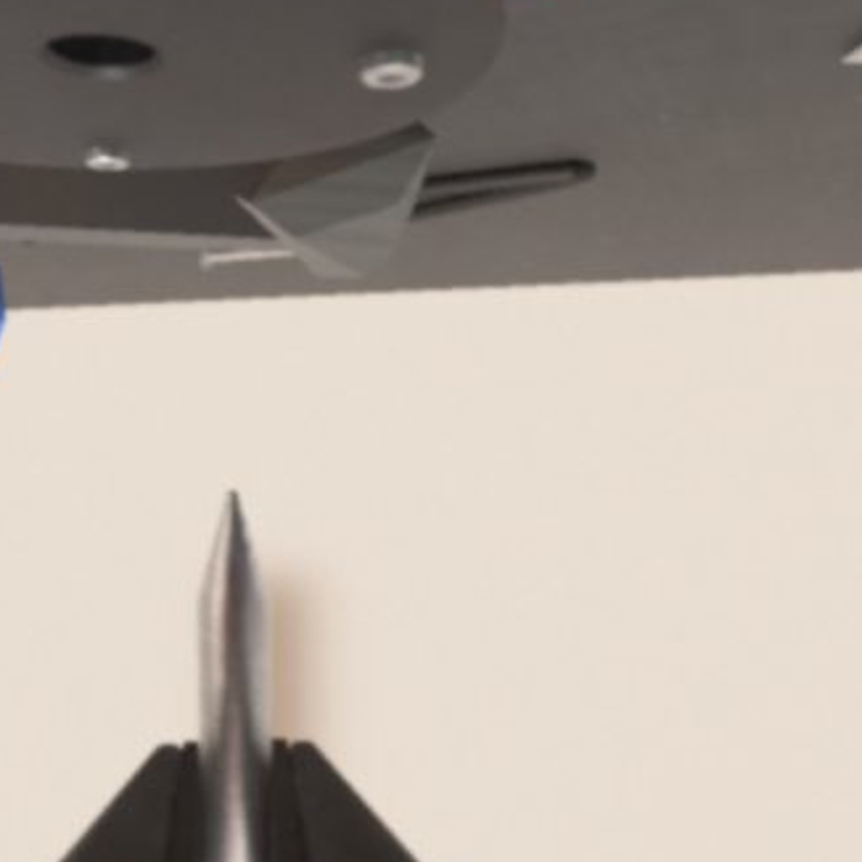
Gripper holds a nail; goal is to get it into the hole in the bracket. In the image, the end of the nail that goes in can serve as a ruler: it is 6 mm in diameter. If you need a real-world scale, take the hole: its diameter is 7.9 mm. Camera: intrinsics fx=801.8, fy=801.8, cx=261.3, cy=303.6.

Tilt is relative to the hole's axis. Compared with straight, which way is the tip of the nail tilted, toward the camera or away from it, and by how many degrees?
Toward the camera, 10°

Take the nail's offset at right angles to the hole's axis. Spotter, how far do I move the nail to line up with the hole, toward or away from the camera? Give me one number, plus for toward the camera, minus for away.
+5.7 mm

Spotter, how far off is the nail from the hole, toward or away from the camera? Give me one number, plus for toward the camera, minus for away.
-5.7 mm

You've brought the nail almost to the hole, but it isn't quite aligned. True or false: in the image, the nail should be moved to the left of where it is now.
True
